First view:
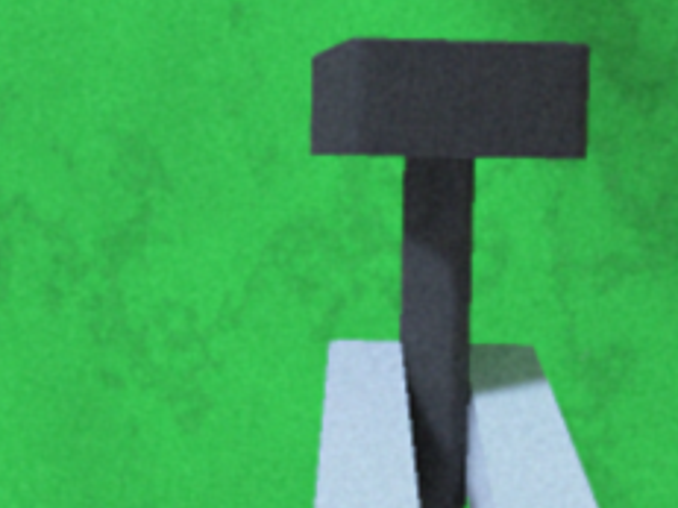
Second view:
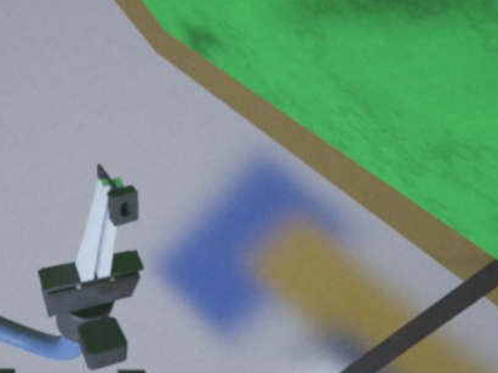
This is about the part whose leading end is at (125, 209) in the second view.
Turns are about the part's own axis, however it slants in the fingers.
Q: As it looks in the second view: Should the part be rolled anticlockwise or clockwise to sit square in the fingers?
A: Clockwise
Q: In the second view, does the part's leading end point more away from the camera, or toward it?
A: Toward
